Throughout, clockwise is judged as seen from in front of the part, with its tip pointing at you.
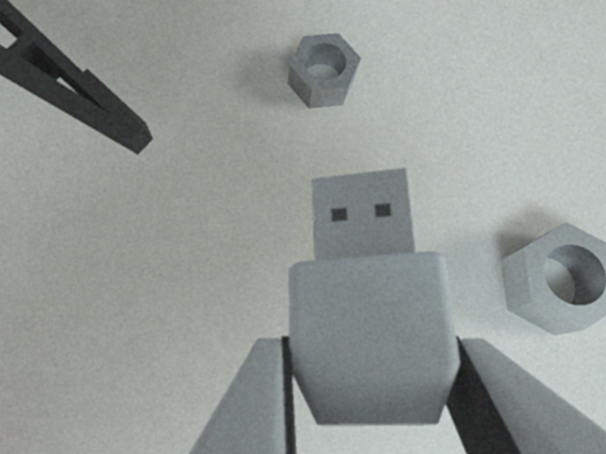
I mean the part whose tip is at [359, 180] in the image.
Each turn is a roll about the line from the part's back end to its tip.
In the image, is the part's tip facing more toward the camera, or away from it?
Away
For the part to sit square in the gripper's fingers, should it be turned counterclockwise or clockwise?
Counterclockwise
